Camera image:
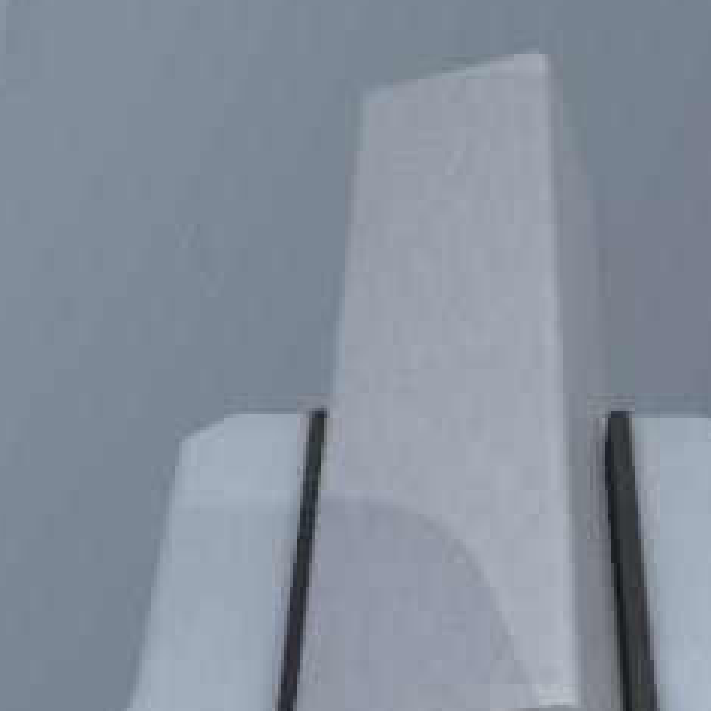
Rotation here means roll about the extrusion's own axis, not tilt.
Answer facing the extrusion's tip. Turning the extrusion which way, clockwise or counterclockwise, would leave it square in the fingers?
Counterclockwise
